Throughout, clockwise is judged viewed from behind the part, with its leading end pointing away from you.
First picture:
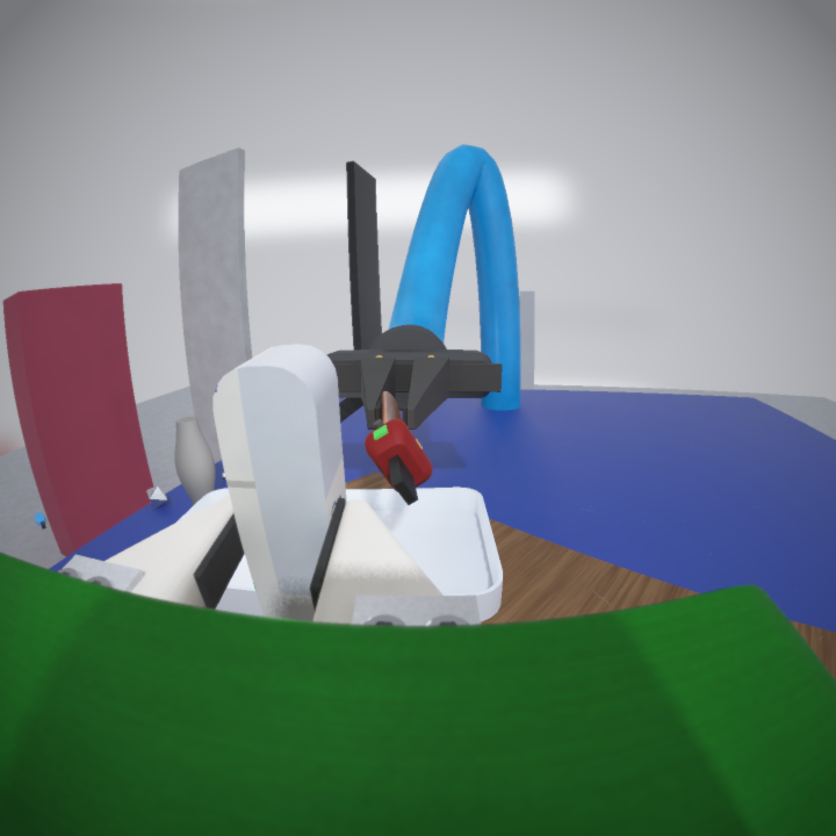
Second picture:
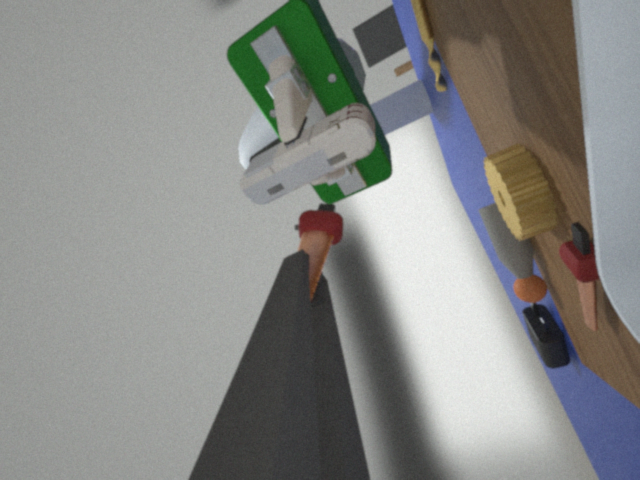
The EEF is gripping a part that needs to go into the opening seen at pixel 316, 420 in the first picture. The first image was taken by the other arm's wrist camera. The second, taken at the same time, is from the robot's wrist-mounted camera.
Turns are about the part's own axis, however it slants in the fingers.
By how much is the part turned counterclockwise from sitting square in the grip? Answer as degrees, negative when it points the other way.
-31
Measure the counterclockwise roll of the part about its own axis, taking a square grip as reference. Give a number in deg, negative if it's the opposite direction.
-31
